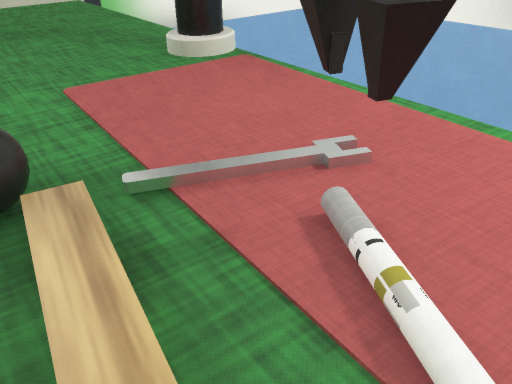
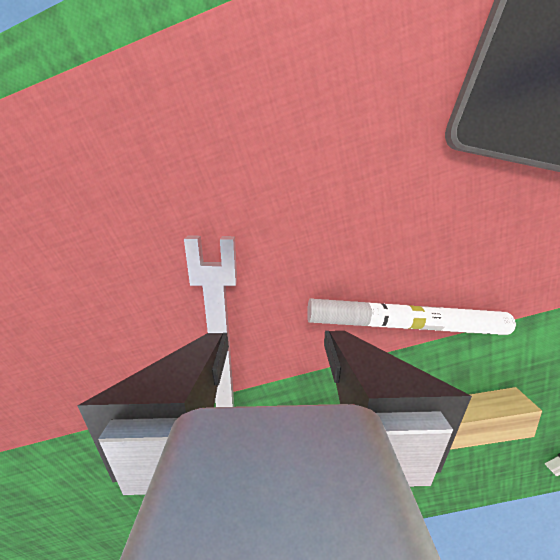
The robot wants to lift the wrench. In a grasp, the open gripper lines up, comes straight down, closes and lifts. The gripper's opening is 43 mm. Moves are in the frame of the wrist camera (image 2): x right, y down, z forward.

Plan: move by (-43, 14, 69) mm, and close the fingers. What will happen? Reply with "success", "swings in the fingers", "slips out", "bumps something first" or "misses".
success

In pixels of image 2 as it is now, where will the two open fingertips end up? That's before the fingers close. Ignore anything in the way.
(187, 336) and (247, 335)

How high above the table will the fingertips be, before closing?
5 mm
